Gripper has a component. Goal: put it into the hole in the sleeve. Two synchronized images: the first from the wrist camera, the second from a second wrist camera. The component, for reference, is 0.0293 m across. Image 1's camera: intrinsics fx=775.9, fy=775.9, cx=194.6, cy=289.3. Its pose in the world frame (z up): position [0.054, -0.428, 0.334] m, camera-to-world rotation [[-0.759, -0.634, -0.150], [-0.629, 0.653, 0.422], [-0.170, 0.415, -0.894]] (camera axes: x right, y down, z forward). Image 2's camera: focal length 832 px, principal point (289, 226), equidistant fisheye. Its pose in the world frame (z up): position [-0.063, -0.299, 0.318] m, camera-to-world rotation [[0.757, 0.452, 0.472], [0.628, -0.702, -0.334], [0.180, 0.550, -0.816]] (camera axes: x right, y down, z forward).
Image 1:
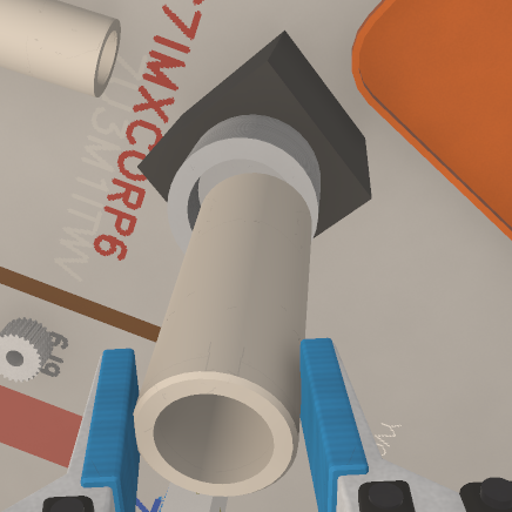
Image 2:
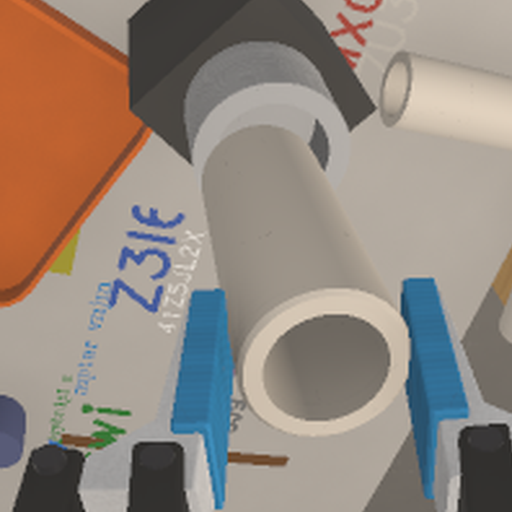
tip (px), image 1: (254, 225)
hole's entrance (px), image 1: (241, 212)
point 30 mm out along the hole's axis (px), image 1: (226, 254)
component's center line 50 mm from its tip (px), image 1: (232, 340)
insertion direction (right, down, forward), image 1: [0.17, -0.41, 0.89]
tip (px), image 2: (261, 182)
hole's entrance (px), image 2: (272, 156)
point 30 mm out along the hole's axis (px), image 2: (294, 220)
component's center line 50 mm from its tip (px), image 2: (296, 282)
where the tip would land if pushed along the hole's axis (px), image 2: (254, 160)
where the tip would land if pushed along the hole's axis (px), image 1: (258, 211)
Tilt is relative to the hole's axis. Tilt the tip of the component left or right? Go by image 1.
Right
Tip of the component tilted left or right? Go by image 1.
Left
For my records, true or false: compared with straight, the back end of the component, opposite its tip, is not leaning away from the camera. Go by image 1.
False
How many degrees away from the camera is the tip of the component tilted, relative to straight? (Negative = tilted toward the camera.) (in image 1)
-8°
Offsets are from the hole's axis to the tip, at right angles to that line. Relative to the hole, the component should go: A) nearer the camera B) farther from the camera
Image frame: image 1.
B
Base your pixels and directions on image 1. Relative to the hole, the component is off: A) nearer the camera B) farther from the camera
A
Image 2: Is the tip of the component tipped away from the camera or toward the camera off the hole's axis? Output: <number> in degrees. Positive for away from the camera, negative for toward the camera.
8
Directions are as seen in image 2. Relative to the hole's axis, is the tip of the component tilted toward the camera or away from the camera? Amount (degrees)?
away, 8°
